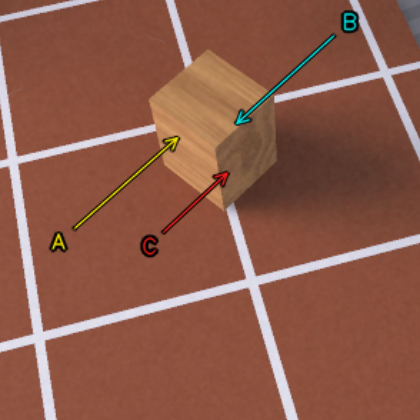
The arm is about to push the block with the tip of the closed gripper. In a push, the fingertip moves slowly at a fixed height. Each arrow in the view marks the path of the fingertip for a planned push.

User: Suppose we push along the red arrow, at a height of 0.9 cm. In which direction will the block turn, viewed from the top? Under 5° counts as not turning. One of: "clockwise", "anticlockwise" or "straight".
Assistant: anticlockwise
